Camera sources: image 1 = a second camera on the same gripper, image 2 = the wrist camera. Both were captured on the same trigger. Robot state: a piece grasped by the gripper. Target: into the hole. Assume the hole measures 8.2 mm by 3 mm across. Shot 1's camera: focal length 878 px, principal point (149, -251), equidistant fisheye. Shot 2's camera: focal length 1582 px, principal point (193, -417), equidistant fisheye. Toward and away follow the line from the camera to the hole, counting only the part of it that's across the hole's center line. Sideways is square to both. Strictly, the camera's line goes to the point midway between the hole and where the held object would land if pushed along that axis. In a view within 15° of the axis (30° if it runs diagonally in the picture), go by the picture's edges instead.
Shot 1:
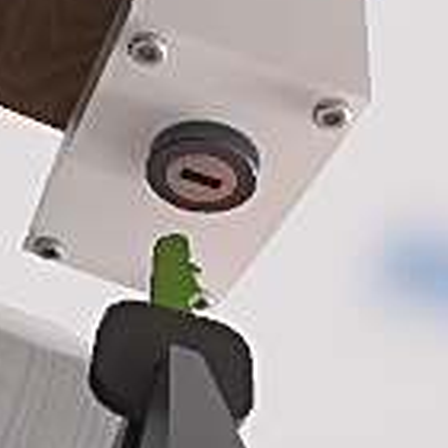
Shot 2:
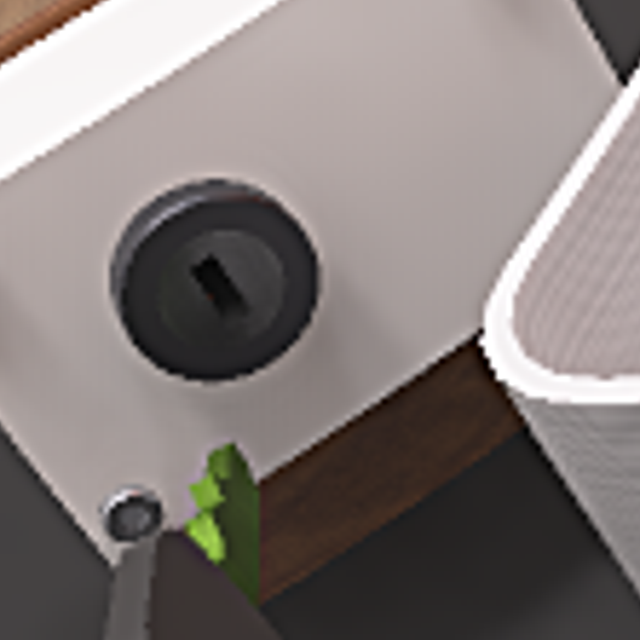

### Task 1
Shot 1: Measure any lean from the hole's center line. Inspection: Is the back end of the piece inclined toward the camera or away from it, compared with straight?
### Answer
The back end is inclined 16.7° toward the camera.

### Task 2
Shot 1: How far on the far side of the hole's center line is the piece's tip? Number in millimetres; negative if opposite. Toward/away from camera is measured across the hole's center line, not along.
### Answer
-9

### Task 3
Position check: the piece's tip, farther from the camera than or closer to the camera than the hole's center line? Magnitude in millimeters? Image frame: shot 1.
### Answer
Closer, 9 mm

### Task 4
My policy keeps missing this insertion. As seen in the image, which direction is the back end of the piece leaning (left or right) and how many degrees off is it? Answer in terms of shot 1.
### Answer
Right, 5.0 degrees

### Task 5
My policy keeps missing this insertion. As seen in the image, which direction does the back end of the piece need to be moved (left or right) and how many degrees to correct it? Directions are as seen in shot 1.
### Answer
Left, 5.0 degrees

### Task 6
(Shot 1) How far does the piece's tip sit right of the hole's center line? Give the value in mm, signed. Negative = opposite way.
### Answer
-2

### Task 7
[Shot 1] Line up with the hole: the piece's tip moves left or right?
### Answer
Right

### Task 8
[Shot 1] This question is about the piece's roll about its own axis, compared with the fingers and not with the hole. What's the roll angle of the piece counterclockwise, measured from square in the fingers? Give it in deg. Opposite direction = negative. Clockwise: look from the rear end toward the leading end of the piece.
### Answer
5.8

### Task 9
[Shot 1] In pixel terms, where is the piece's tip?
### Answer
(178, 239)

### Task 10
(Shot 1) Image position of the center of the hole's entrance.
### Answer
(201, 178)

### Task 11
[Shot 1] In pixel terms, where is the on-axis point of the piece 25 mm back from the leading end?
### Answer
(174, 335)

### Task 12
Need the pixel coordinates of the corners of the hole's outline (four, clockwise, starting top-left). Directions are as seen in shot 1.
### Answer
(183, 167), (223, 180), (217, 190), (178, 176)

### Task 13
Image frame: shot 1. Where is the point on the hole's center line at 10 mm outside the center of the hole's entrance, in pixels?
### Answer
(194, 217)

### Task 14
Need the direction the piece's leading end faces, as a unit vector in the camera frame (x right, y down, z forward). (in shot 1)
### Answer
[0.05, -0.05, 1.00]

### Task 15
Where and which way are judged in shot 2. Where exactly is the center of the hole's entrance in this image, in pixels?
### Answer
(221, 290)

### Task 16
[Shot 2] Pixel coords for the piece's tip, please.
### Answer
(227, 455)

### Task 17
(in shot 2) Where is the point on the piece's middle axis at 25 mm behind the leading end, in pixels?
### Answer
(217, 627)

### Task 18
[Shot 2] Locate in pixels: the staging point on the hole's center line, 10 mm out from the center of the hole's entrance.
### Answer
(244, 324)

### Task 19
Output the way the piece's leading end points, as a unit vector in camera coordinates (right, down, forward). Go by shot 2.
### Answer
[0.05, -0.05, 1.00]

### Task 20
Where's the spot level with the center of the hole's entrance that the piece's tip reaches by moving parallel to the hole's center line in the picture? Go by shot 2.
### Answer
(175, 362)

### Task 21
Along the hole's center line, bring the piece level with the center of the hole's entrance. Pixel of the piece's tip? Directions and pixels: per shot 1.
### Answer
(196, 145)
